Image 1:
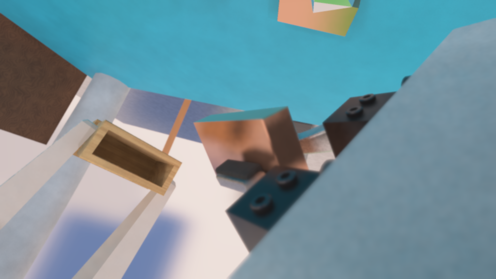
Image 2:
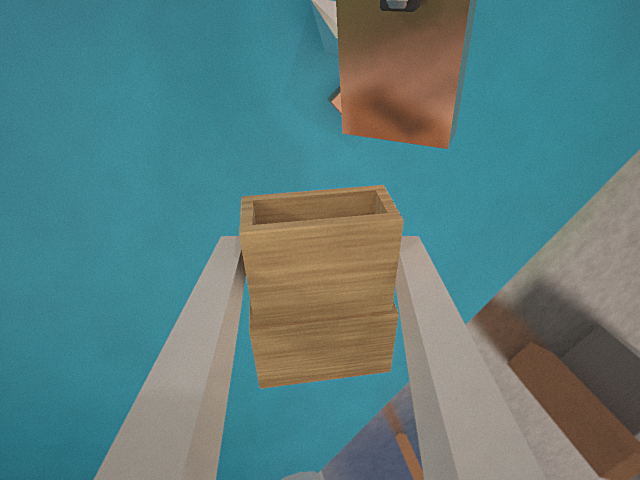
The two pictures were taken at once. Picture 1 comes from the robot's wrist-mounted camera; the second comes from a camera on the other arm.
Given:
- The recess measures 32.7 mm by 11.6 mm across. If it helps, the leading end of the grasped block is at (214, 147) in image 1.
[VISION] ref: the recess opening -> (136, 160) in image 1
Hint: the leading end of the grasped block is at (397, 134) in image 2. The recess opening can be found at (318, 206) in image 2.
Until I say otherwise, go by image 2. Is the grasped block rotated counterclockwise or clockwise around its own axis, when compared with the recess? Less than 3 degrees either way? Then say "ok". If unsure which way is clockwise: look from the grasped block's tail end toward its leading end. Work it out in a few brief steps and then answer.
Across its leading end, its midline runs from (349, 127) to (451, 141)
Matched to the recess, that would run from (345, 141) to (449, 126)
So it's rolled about 34° clockwise
Answer: Clockwise
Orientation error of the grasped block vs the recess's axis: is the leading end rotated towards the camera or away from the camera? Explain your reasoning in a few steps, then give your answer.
Leading end at (397, 134)
30 mm back along its center line: (403, 18)
If it were straight, that would be at (409, 15)
The difference has a component of 1.9 px towards the camera
At about 0.6 px/mm, that's 1.9 / 0.6 = 3.2 mm
Its tail end leans asin(3.2 / 30) = 6° that way, so its leading end points away from the camera
Answer: Away
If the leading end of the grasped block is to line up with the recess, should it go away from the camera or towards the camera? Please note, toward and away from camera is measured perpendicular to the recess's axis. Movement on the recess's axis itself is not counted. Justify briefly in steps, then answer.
Image 2: leading end at (397, 134), recess at (318, 206)
Image 1: leading end at (214, 147), recess at (136, 160)
Let g be the gap along the axis, d the offset away from image 2's camera, and s the offset to the right in image 2
s ≈ 20.5 mm
In image 2 it looks 20.5 mm out along the axis: 0.86 g + 0.51 d - 0.06 s = 20.5
In image 1 it looks -18.0 mm across the axis (down is positive): -0.93 d + 0.38 s = -18.0
Solving: g = 8.8 mm, d = 27.7 mm
Answer: Towards
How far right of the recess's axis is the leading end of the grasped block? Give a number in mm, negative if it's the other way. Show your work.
Leading end at (397, 134), recess at (318, 206)
Gap along the axis ≈ 8.8 mm
Pushed straight in, it lands at (394, 162)
Its miss has a component of 73.9 px right
Scale that way ≈ 3.61 px/mm
Offset = 73.9 / 3.61 = 20.5 mm
Answer: 20.5
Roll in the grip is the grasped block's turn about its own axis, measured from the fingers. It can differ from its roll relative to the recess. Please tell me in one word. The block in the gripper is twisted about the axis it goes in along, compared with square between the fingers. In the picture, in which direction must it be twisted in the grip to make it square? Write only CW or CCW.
CCW
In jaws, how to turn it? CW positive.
-7°
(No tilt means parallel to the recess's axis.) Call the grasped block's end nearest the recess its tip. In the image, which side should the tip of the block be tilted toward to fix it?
Left
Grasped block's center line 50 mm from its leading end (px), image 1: (271, 158)
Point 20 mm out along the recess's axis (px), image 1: (148, 164)
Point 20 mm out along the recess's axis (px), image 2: (316, 129)
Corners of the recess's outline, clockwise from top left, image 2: (252, 200), (375, 190), (387, 213), (252, 225)
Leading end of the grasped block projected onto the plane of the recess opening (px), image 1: (206, 146)
